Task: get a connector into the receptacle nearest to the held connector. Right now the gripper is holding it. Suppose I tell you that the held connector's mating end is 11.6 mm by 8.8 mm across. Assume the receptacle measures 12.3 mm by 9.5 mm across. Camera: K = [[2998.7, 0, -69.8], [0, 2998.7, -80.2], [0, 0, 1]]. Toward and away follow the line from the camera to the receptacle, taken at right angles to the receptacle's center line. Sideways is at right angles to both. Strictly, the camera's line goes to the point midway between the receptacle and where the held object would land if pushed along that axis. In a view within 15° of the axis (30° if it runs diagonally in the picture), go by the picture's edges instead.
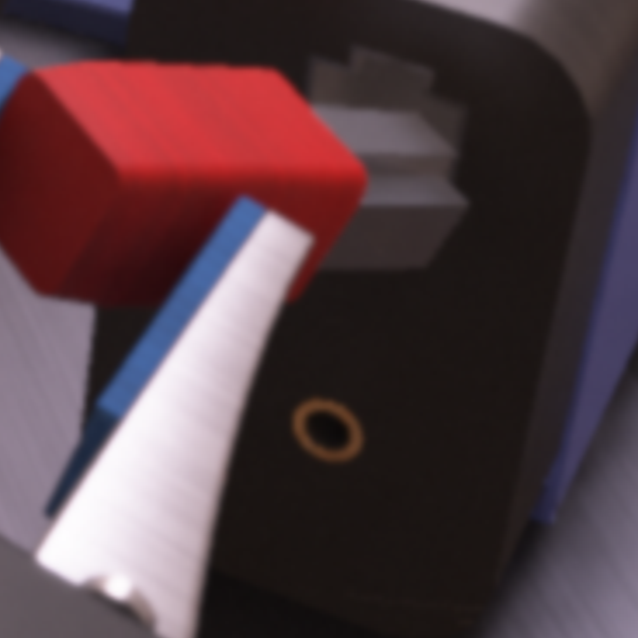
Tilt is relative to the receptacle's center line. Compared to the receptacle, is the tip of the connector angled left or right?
Right.
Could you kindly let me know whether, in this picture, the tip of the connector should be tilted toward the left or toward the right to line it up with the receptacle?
The tip should be tilted toward the left.
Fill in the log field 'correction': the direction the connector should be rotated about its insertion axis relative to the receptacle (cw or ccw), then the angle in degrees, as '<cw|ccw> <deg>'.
ccw 15
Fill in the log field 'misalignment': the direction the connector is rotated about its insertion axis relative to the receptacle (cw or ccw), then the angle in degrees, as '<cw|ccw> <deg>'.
cw 15
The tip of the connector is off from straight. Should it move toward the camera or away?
toward
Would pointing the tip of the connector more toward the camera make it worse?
No
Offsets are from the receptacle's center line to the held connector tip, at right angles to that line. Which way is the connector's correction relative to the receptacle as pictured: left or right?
Left
